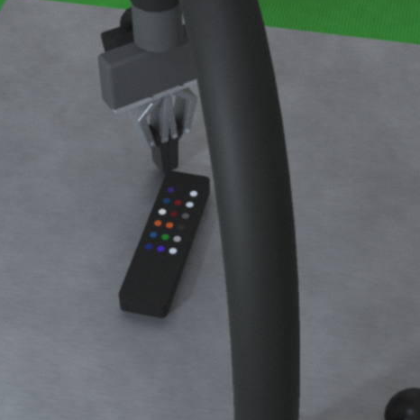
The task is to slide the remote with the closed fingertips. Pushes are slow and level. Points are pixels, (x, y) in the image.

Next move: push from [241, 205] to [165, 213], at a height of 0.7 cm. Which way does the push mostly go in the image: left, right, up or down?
left

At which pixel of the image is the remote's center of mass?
[166, 240]

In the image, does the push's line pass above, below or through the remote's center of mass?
Above it

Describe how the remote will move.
It slides, and turns counterclockwise by about 25° (seen from above).
